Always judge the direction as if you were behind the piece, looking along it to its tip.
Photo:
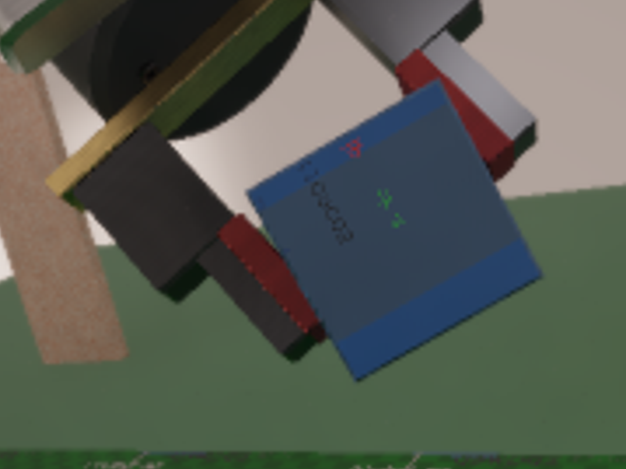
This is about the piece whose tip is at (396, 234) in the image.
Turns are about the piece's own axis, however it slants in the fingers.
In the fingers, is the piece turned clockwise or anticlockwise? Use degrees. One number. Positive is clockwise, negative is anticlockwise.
-12.5
